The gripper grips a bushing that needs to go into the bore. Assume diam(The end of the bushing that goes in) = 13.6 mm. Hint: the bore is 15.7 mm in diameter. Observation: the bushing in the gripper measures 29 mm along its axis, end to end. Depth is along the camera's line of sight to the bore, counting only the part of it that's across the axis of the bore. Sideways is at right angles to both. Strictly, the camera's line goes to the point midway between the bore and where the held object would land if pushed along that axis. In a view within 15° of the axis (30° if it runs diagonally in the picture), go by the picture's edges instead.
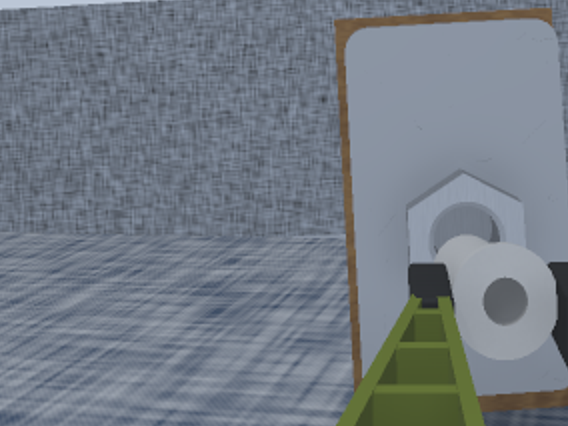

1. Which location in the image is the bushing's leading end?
[466, 270]
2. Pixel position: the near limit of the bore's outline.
[452, 210]
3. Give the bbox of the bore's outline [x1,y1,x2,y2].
[434, 207, 500, 275]
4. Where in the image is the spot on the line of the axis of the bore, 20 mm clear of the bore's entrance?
[480, 266]
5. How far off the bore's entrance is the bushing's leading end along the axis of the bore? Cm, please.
3.0 cm
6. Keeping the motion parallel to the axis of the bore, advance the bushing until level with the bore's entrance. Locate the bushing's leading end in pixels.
[449, 231]
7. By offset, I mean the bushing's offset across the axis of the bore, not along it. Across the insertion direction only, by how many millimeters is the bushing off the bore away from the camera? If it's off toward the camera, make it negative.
-4 mm
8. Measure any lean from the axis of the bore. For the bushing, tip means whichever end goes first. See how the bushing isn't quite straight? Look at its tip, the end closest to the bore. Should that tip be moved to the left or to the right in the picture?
Right
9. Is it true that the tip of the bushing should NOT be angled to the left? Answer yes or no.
yes
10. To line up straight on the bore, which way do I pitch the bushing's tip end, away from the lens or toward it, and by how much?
Toward the lens, 3°
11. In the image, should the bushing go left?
No
